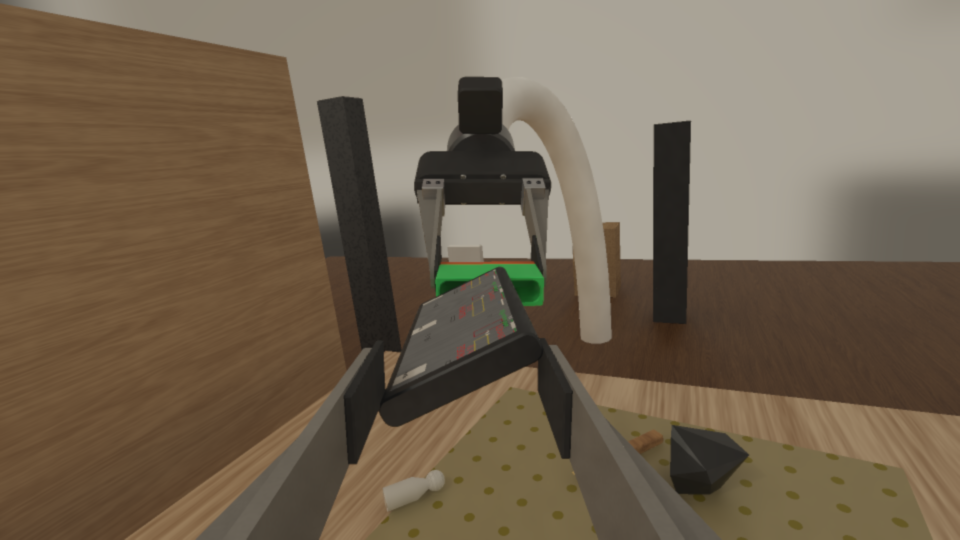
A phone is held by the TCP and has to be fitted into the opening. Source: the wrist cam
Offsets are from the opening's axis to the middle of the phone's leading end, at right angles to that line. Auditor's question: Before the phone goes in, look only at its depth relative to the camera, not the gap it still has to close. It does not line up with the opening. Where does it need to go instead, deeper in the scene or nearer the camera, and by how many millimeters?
Deeper in the scene, 1.0 mm
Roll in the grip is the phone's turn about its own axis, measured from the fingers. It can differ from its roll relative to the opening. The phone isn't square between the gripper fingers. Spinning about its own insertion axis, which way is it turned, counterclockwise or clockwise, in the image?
counterclockwise
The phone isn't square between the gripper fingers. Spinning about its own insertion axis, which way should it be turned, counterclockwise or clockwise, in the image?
clockwise
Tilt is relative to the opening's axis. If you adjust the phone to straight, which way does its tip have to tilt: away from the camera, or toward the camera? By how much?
Toward the camera, 4 degrees
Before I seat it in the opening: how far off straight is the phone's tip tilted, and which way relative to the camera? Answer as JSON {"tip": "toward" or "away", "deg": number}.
{"tip": "away", "deg": 4}
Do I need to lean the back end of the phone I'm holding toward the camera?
No.
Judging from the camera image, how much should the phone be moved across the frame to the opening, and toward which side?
15.7 mm toward the right
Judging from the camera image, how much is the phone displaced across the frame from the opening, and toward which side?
15.7 mm toward the left
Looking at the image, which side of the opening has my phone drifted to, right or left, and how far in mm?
Left, 15.7 mm
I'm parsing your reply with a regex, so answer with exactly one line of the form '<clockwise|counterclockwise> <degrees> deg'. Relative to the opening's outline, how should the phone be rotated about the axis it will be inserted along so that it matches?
clockwise 26 deg
